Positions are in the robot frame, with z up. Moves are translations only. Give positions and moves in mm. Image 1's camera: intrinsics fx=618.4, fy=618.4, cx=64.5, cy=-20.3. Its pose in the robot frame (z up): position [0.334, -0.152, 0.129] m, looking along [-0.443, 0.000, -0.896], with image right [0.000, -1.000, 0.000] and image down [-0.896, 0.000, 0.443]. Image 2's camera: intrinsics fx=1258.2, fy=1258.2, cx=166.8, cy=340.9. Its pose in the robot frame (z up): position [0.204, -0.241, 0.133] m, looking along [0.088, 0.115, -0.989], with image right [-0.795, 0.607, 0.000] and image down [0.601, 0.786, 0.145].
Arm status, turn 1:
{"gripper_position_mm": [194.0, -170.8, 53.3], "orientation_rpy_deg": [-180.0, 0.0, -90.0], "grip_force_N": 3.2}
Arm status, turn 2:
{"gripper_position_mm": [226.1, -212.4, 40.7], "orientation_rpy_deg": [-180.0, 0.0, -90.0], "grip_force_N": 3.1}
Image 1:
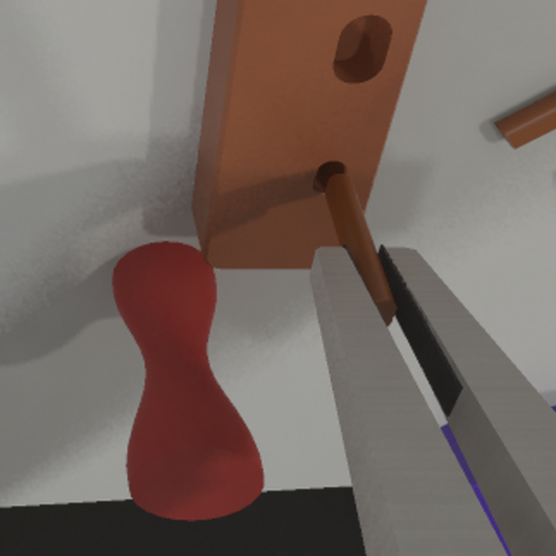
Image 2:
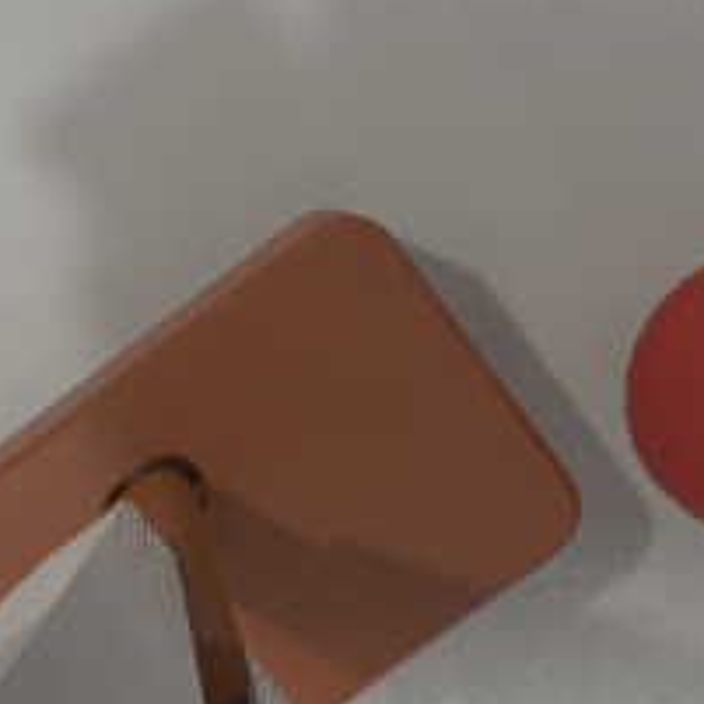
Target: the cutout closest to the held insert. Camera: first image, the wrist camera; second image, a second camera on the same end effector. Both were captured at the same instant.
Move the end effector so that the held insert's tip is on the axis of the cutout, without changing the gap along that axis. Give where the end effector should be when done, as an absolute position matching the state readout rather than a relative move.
[225.8, -211.8, 40.7]
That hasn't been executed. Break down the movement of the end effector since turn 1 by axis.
[32.1, -41.6, -12.6]
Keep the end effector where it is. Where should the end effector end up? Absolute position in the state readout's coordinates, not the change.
[226.1, -212.4, 40.7]
